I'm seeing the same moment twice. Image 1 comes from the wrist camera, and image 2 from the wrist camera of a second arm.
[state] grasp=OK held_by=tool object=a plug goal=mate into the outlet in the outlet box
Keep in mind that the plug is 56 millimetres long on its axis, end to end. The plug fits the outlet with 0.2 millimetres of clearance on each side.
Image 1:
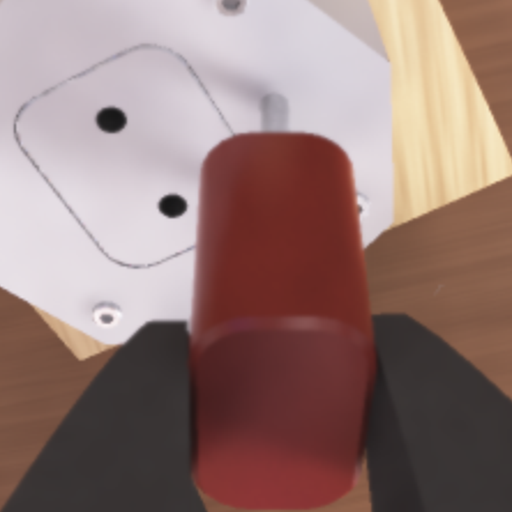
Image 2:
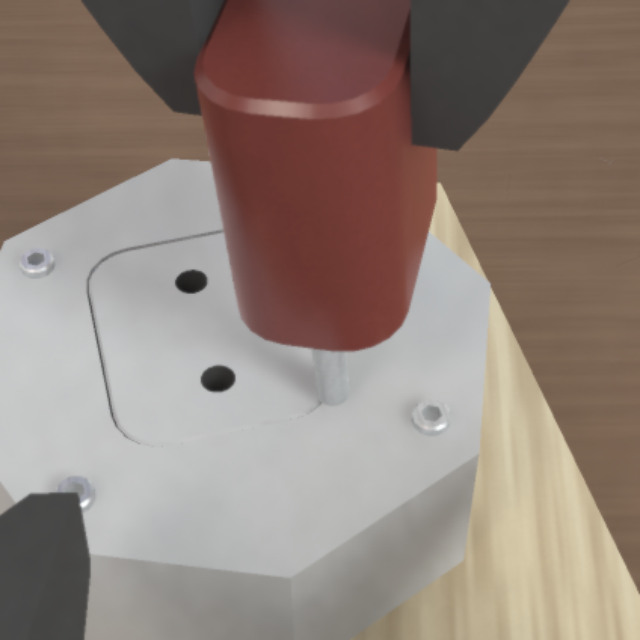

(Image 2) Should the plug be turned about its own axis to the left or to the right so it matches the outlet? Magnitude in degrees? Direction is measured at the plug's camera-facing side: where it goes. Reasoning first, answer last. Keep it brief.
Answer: Across its tip, its midline runs from (333, 339) to (363, 343)
Matched to the outlet, that would run from (334, 345) to (363, 338)
So it's rolled about 28° to the left
Answer: 28° right
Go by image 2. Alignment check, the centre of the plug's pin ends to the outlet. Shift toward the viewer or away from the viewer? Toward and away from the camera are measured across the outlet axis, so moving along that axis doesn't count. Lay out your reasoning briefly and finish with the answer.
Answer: Image 2: tip at (348, 341), outlet at (204, 328)
Image 1: tip at (273, 154), outlet at (142, 164)
Let g be the gap along the axis, d the offset away from image 2's camera, and s the offset to the right in image 2
s ≈ 20.1 mm
In image 2 it looks -4.3 mm out along the axis: 0.66 g + 0.75 d - 0.06 s = -4.3
In image 1 it looks -2.4 mm out along the axis: 0.56 g - 0.77 d - 0.31 s = -2.4
Solving: g = 0.5 mm, d = -4.6 mm
Answer: Away
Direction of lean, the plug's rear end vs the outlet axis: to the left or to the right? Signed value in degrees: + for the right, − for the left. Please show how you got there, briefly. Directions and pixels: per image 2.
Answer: Tip at (348, 341)
50 mm back along its center line: (323, 48)
If it were straight, that would be at (351, 43)
The difference has a component of 28.3 px to the left
At about 9.21 px/mm, that's 28.3 / 9.21 = 3.1 mm
Its rear end leans asin(3.1 / 50) = 4° that way, so its tip points to the right
Answer: -4
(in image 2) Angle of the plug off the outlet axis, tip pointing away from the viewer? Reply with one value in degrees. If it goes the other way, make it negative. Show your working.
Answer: If it were straight, the plug would be seen about 41° from end-on
It's seen about 40° from end-on
Its rear end leans 41 - 40 = 1° toward the viewer, so its tip points away from the viewer
Answer: 1
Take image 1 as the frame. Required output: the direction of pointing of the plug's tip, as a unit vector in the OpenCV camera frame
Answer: [0.06, -0.62, 0.78]
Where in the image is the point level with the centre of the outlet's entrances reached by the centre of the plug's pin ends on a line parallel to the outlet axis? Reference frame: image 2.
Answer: (348, 344)
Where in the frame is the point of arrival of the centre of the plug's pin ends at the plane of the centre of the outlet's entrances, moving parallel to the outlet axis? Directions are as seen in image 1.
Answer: (272, 152)
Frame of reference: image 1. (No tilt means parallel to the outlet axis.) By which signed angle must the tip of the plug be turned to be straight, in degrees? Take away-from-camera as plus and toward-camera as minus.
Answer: +2°
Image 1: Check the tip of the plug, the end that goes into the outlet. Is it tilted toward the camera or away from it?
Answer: Toward the camera
